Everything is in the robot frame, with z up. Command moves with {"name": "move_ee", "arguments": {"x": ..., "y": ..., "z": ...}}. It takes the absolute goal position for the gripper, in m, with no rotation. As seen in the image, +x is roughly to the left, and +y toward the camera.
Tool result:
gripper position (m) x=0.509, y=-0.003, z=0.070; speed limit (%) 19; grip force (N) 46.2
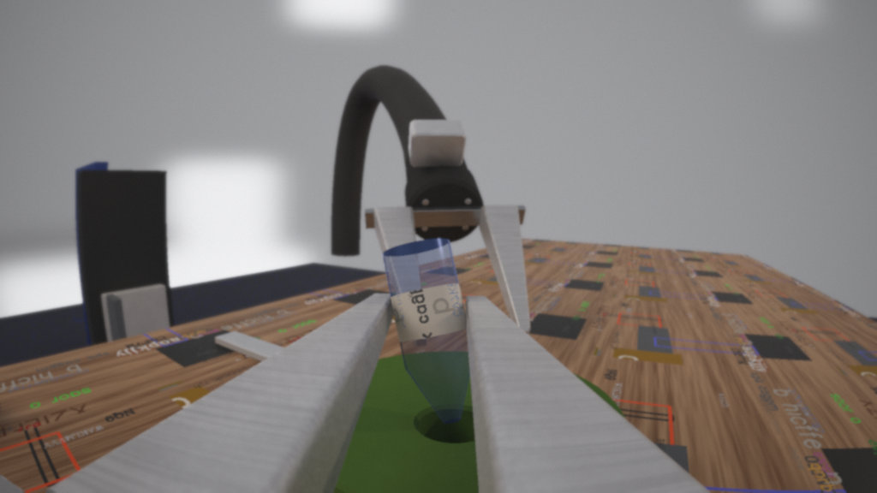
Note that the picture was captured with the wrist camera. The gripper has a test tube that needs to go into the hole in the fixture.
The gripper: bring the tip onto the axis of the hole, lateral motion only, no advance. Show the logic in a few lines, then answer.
Now at x=0.509, y=-0.003, z=0.070
Move by x=-0.001, y=-0.002, z=0.000
x: 0.509 - 0.001 = 0.508
y: -0.003 - 0.002 = -0.005
z: 0.070 + 0.000 = 0.070
So: {"name": "move_ee", "arguments": {"x": 0.508, "y": -0.005, "z": 0.070}}

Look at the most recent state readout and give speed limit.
19%
